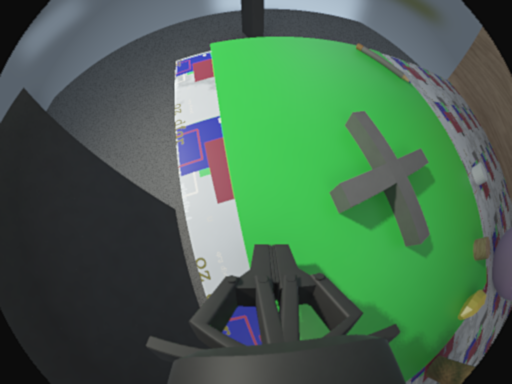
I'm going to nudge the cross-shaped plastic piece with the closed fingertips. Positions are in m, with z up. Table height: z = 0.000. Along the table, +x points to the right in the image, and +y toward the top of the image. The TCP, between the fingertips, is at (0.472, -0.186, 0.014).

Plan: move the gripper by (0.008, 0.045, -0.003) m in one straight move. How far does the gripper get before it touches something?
All the way

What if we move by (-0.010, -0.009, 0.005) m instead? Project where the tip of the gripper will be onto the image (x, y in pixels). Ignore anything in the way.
(255, 267)

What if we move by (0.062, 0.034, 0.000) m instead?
(347, 204)

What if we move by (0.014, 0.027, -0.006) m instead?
(289, 216)

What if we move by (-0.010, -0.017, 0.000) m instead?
(256, 278)
